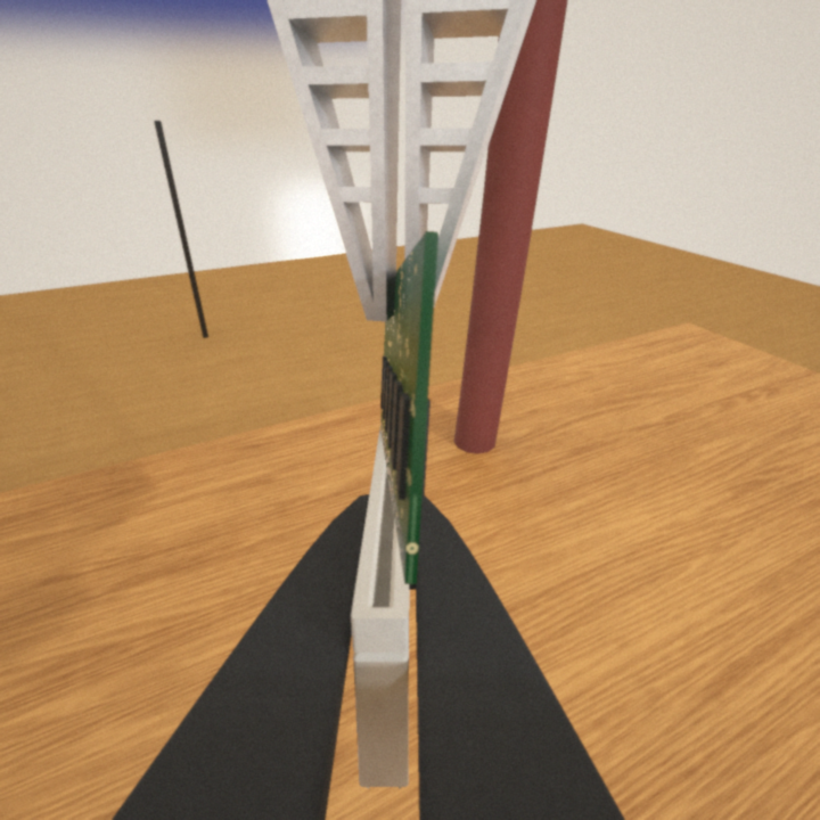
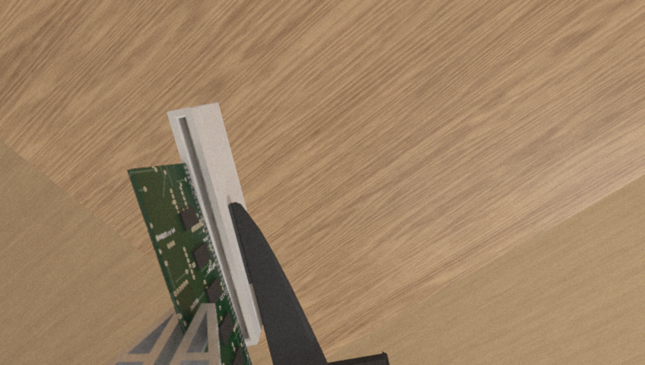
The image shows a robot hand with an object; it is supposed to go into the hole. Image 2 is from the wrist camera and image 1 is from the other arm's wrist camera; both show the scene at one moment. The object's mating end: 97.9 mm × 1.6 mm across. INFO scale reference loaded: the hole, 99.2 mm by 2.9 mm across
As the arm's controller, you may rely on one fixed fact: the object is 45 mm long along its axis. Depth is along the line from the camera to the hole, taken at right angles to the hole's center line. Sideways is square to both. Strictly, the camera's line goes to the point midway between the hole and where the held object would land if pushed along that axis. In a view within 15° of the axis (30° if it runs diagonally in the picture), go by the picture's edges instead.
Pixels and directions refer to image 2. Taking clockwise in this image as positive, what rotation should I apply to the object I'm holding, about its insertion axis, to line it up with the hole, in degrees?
+5°

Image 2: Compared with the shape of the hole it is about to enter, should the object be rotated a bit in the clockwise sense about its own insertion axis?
Yes

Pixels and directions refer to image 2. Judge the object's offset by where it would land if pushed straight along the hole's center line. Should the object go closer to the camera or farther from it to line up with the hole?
Closer

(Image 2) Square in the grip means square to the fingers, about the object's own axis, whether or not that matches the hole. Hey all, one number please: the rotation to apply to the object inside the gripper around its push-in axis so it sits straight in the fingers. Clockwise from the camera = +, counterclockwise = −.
16°

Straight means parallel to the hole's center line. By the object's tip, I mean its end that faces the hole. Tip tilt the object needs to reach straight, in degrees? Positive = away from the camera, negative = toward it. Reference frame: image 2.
-9°

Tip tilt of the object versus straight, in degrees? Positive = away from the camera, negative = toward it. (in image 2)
+9°
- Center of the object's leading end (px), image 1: [390, 473]
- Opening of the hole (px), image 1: [391, 473]
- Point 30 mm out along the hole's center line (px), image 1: [389, 360]
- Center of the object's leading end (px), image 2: [222, 280]
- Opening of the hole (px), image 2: [216, 237]
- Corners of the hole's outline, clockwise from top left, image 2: [178, 122], [185, 120], [248, 336], [242, 337]
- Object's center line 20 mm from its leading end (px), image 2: [209, 299]
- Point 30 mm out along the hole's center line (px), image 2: [191, 272]
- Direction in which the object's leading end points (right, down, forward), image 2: [-0.02, -0.09, 1.00]
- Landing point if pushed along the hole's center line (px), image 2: [227, 271]
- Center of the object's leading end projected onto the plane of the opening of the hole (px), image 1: [391, 503]

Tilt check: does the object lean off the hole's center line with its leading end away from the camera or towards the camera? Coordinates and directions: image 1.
Towards

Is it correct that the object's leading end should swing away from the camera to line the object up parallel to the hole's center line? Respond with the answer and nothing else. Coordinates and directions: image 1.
Yes
